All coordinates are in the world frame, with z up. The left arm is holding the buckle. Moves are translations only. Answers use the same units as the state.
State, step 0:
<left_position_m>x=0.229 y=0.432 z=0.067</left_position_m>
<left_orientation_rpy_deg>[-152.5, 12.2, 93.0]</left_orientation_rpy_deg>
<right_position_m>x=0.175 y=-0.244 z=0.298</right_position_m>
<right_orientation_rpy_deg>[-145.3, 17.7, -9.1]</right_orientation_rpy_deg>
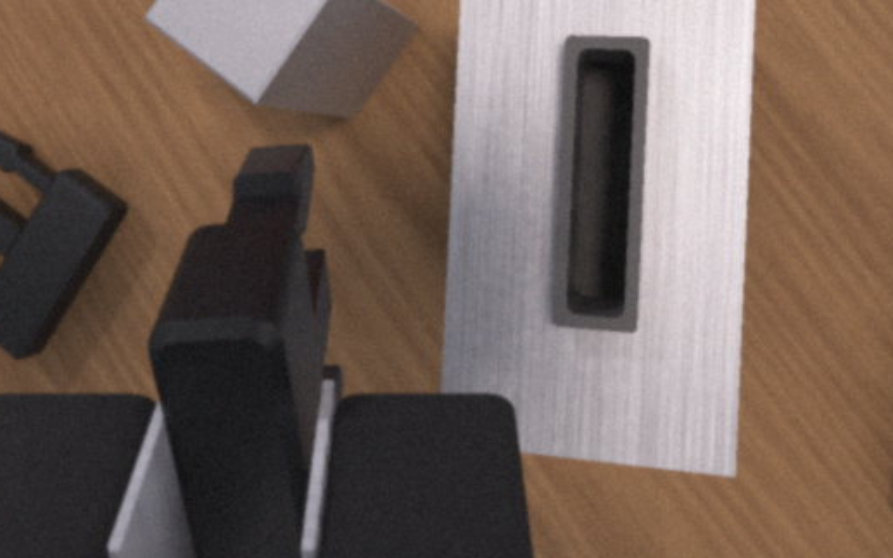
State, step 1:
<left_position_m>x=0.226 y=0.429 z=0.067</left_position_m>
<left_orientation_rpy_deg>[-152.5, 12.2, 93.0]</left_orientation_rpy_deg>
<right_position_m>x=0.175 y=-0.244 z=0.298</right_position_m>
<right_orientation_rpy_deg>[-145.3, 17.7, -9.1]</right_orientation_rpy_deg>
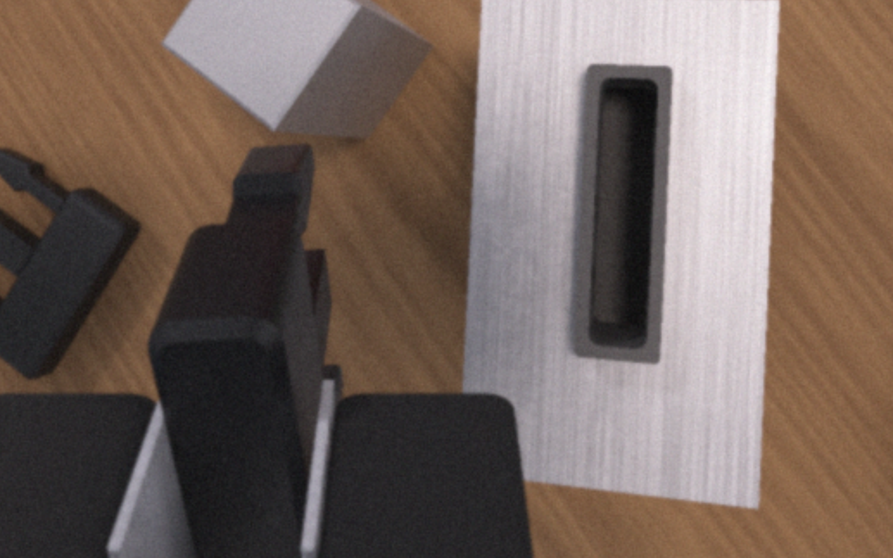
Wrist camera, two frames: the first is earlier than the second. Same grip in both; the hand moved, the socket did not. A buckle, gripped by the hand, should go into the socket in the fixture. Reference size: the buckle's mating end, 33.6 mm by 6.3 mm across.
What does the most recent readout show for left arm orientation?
[-152.5, 12.2, 93.0]
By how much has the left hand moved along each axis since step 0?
x=-0.003 y=-0.003 z=0.000
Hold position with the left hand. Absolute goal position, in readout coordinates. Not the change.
x=0.226 y=0.429 z=0.067
